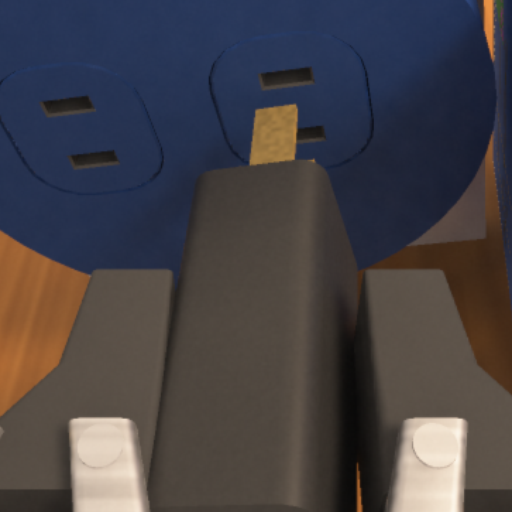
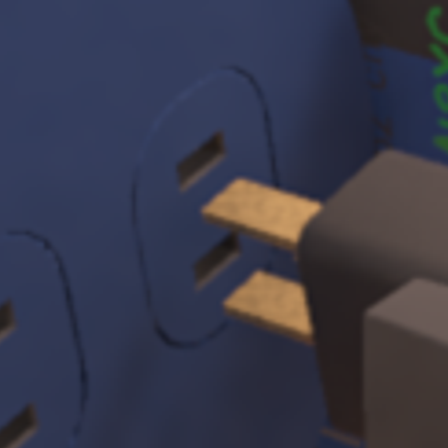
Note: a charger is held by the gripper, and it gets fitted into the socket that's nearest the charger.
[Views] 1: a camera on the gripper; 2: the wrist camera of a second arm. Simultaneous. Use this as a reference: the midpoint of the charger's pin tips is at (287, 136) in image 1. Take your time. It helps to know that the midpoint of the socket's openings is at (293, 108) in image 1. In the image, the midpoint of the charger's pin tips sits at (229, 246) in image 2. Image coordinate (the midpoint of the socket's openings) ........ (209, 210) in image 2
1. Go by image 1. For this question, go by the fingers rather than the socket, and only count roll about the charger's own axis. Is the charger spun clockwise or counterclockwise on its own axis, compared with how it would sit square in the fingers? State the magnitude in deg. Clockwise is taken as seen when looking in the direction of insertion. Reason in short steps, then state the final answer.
Across its tip, its midline runs from (267, 139) to (306, 134)
Square in the fingers, that would run from (267, 135) to (306, 137)
So it's rolled about 15° counterclockwise
Answer: 15° counterclockwise
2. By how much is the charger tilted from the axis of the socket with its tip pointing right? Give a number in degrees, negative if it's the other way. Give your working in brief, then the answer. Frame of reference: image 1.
Tip at (287, 136)
50 mm back along its center line: (263, 445)
If it were straight, that would be at (285, 444)
The difference has a component of 22.4 px left
At about 8.54 px/mm, that's 22.4 / 8.54 = 2.6 mm
Its back end leans asin(2.6 / 50) = 3° that way, so its tip points right
Answer: +3
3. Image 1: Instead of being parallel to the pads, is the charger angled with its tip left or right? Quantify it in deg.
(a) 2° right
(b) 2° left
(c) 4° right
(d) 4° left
c
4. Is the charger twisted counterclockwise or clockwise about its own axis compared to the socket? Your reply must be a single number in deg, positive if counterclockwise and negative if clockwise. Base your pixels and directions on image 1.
+4
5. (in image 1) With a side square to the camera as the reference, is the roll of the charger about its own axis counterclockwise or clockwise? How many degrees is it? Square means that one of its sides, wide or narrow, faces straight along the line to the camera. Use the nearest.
17° counterclockwise
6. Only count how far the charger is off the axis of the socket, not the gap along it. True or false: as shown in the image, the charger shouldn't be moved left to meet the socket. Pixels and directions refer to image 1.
True
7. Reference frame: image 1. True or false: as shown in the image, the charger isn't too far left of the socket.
False
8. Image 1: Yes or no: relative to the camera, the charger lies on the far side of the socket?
Yes
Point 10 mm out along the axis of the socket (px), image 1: (293, 154)
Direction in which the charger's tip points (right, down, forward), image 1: [0.07, -0.72, 0.69]
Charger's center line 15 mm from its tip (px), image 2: (340, 283)
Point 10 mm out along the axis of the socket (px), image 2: (285, 231)
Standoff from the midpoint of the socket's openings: 3.2 mm
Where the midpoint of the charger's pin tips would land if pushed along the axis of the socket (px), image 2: (205, 239)
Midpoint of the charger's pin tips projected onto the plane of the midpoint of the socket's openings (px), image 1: (287, 122)
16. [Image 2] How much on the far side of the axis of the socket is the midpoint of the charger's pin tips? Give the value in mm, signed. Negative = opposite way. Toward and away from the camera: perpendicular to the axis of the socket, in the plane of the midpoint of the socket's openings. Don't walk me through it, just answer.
+0.7
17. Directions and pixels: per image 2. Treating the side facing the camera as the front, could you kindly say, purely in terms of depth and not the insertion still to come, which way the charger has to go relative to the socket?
Toward the front
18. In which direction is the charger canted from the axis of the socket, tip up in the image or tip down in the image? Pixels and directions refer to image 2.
Up
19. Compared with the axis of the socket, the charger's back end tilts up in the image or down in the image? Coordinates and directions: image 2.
Down
